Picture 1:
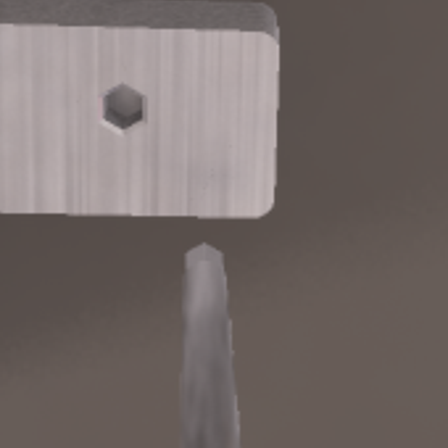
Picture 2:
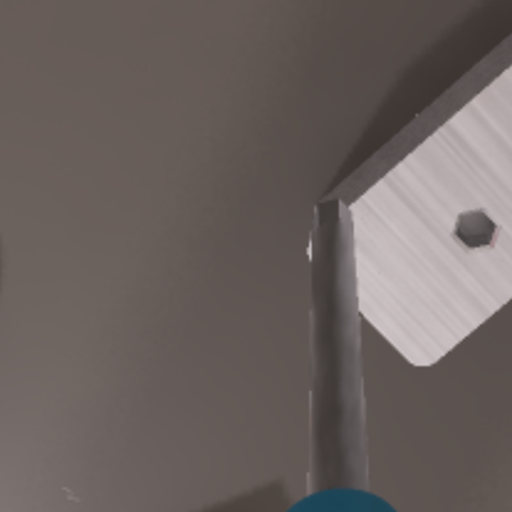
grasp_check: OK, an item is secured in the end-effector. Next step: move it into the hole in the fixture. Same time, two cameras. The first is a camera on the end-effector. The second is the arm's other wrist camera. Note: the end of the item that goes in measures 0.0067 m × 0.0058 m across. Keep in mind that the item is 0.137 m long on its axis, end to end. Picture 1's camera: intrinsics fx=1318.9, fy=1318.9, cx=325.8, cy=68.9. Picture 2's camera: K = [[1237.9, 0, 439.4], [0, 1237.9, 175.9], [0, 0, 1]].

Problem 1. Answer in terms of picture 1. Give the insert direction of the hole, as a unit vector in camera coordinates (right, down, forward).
[-0.05, -0.26, 0.96]
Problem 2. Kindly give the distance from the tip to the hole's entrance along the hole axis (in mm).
11.8 mm
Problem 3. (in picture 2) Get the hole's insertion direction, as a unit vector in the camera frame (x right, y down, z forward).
[-0.05, -0.26, 0.96]
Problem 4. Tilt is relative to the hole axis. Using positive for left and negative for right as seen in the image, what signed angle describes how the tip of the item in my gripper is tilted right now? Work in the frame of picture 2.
2°
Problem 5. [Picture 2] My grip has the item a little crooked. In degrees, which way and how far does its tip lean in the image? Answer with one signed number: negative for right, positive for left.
2°
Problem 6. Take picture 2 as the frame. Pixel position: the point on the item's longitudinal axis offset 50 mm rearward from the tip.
[336, 368]
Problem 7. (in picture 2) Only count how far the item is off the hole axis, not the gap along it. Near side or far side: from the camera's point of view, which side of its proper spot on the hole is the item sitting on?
Near side
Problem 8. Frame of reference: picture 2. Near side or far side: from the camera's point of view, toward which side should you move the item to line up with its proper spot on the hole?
Far side
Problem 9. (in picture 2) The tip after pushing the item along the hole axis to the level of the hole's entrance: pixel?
[334, 196]
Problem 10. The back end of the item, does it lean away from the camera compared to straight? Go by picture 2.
Yes
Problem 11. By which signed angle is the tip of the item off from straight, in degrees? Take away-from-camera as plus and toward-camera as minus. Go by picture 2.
-6°
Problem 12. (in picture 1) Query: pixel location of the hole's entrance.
[122, 109]
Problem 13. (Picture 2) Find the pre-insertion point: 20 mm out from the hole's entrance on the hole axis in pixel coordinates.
[486, 268]
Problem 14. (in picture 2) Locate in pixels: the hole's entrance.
[476, 231]
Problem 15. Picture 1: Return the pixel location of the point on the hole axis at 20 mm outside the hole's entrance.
[109, 148]
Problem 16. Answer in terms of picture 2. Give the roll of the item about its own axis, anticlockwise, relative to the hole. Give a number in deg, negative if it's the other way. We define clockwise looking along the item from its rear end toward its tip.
0
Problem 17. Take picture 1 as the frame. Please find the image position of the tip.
[203, 262]
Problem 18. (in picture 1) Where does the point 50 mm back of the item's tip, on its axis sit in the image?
[208, 384]
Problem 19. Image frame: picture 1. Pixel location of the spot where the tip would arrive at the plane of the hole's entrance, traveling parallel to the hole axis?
[206, 234]
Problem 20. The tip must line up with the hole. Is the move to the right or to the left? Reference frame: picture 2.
right
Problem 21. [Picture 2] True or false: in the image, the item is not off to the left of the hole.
False
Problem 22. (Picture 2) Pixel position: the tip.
[332, 215]
